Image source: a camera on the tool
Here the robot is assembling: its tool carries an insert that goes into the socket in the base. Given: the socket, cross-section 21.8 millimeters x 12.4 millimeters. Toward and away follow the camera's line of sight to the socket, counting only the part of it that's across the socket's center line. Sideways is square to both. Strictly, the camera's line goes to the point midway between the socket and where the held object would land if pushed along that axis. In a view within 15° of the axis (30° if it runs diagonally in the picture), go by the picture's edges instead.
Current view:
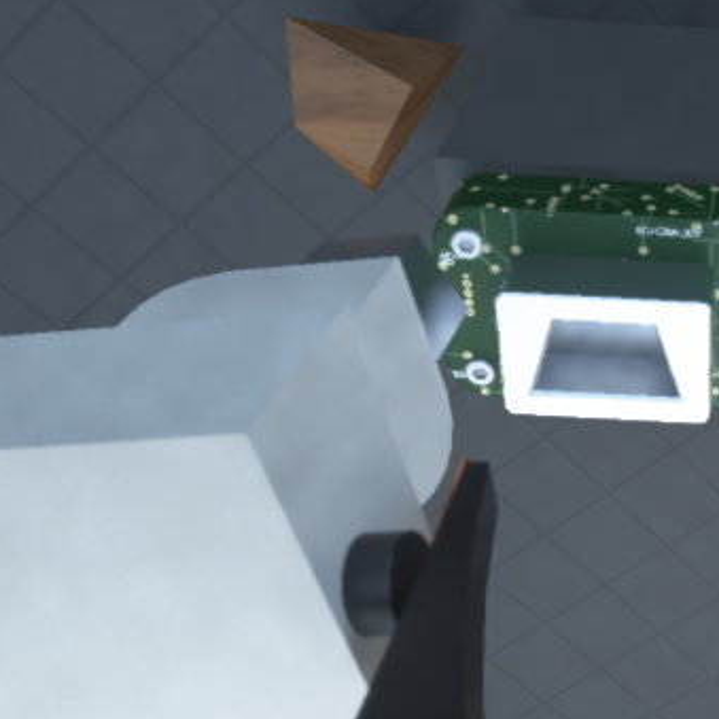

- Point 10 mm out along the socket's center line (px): (596, 399)

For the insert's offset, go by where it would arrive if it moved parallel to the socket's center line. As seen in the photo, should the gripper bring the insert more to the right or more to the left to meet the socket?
It should bring it more to the right.

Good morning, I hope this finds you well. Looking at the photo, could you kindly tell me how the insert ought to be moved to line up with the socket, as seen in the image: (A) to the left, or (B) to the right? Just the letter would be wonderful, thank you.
B
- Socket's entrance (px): (605, 361)

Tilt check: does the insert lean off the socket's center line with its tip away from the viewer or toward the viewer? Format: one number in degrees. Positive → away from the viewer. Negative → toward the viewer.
-2

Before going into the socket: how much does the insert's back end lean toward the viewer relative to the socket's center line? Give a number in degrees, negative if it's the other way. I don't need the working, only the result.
-2

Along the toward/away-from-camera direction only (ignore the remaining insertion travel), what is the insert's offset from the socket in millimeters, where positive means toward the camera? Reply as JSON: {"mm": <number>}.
{"mm": 1}

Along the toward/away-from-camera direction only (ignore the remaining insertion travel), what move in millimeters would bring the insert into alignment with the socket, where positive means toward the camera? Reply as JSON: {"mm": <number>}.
{"mm": -1}

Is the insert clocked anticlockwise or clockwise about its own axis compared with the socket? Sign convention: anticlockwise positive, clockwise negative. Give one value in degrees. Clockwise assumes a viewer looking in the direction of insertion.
11

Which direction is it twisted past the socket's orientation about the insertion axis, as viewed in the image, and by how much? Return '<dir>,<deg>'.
counterclockwise,11
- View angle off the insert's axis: 36°
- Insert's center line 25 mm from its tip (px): (312, 371)

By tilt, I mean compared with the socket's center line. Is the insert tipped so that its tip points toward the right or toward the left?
Its tip points toward the right.
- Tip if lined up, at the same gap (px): (604, 365)
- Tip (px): (384, 274)
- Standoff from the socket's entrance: 1 mm
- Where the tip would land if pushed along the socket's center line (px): (386, 271)
